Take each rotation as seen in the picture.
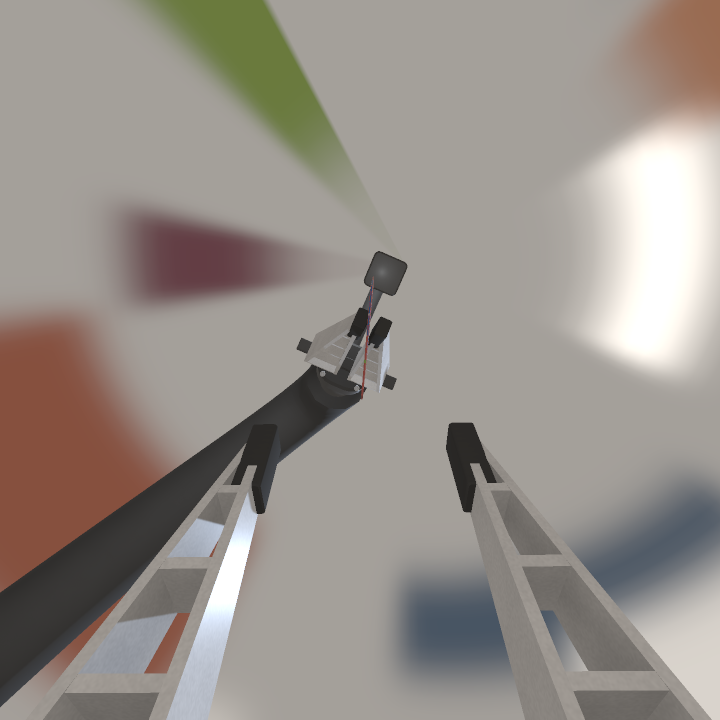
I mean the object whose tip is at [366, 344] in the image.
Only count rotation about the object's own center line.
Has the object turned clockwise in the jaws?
no
